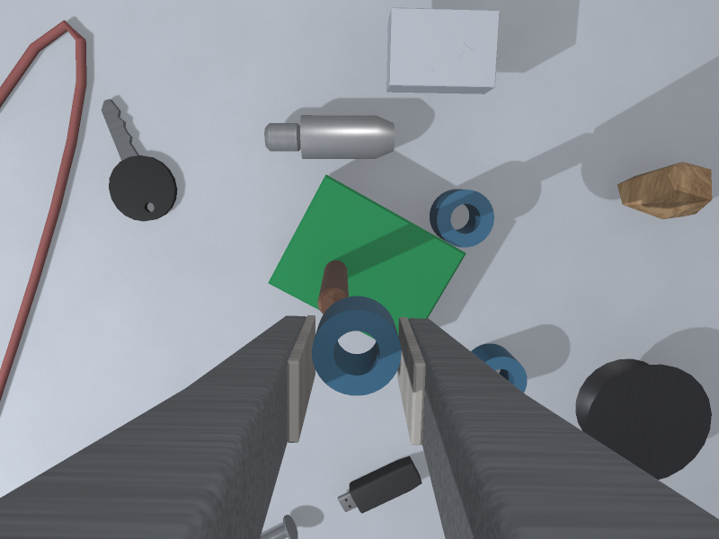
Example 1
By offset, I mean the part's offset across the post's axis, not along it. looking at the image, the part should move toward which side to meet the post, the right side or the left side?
the left side

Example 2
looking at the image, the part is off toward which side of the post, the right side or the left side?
the right side

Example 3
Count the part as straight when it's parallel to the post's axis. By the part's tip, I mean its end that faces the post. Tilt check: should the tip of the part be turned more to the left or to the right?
left

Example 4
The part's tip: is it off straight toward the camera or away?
Away, by 2°.

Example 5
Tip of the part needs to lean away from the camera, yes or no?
No

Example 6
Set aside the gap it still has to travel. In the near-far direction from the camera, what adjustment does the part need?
Move it nearer the camera.

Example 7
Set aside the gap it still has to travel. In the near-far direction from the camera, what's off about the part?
It's too far from the camera.
